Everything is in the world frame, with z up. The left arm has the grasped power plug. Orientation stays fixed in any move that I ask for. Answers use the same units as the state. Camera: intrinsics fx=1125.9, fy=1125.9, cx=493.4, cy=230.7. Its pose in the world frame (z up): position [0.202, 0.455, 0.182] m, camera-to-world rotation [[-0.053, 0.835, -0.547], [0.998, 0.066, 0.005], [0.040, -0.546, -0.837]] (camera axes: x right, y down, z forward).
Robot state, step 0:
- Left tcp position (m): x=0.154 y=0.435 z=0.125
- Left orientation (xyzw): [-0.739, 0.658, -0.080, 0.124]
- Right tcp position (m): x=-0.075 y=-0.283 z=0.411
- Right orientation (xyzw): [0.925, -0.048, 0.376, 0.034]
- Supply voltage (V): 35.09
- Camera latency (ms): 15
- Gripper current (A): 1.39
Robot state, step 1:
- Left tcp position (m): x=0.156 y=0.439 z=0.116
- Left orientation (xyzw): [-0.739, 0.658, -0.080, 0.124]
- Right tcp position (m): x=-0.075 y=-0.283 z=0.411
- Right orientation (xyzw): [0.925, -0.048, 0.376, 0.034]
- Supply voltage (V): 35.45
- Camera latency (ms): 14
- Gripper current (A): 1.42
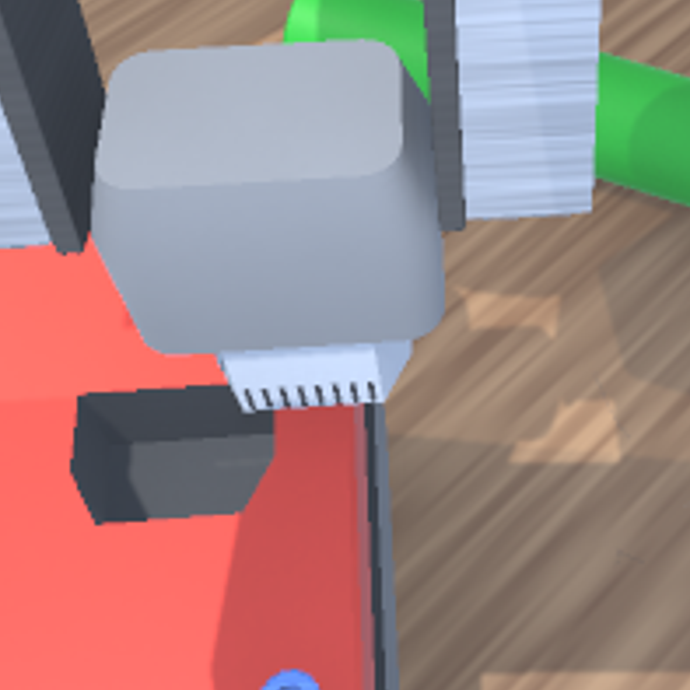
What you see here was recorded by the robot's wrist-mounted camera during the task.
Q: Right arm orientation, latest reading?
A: [0.925, -0.048, 0.376, 0.034]

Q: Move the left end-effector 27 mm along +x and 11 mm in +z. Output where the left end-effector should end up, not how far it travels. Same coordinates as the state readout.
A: x=0.183 y=0.439 z=0.127
